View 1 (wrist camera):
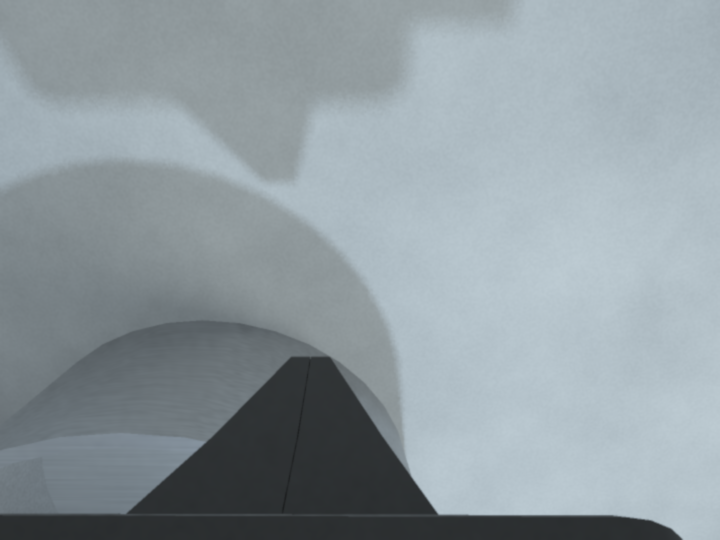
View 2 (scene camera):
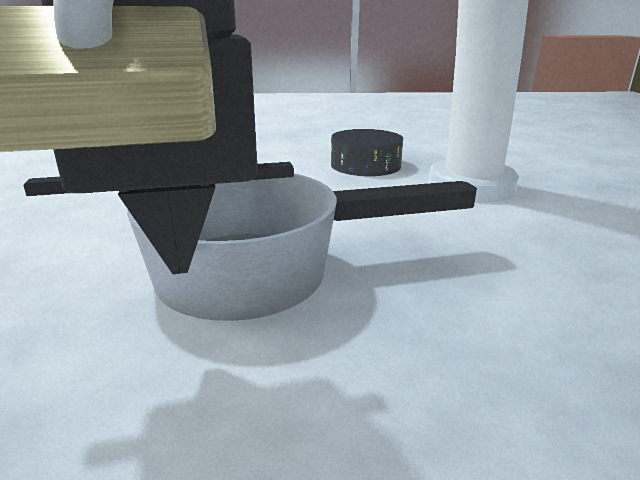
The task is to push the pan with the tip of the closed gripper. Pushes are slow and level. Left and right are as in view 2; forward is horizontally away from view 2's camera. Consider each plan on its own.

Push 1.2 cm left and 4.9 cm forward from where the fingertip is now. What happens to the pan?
It slides, and turns clockwise by about 20° (seen from above).

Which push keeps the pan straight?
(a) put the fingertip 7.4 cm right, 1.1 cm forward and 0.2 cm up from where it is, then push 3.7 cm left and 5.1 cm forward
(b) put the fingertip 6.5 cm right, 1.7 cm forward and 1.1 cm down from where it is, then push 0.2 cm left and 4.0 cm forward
(a)

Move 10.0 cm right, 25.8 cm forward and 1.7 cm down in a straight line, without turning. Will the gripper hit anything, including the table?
Yes.
